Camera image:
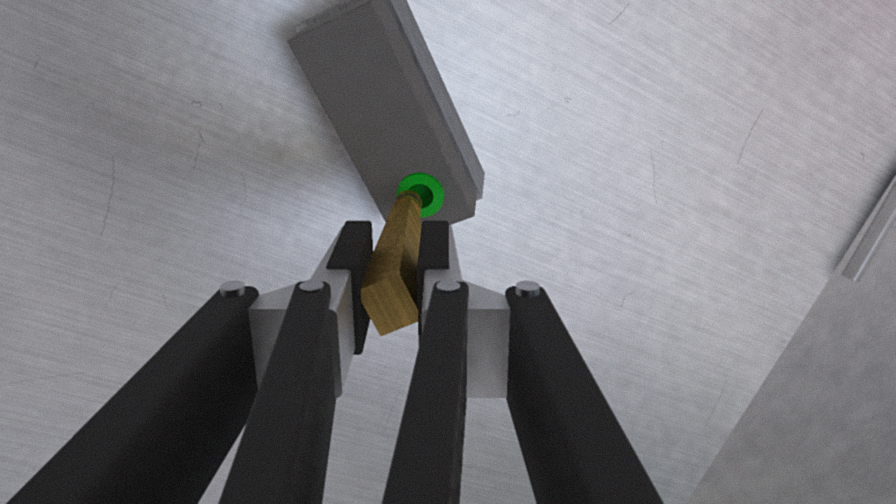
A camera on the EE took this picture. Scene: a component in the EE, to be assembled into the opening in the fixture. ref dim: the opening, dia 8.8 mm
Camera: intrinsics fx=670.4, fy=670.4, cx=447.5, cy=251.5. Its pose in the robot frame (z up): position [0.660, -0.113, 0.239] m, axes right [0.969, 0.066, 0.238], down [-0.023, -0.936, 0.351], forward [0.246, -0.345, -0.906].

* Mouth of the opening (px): (420,196)
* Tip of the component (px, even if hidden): (408,202)
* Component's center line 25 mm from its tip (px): (403,228)
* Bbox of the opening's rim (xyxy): [406, 183, 433, 208]
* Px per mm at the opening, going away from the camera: 2.8
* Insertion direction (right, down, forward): [0.08, -0.49, 0.87]
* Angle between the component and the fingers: 0.0°

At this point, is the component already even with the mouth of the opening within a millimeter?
Yes
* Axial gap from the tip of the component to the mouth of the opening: 0.8 mm
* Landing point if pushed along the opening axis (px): (408,201)

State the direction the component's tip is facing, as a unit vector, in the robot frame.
[0.24, 0.02, -0.97]

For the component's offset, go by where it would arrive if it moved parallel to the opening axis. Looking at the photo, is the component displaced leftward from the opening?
Yes

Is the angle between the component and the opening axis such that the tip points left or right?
Left

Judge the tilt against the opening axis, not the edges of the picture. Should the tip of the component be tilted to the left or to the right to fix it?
The tip should be tilted to the right.

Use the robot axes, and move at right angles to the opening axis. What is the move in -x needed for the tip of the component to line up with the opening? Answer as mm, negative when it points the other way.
-3.3

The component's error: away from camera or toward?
Away from the camera.

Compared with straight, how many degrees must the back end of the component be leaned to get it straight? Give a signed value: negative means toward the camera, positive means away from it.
+9.1°

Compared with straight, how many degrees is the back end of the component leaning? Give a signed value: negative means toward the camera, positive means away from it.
-9.1°

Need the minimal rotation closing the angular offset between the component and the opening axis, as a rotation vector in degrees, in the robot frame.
[8, -4, 2]
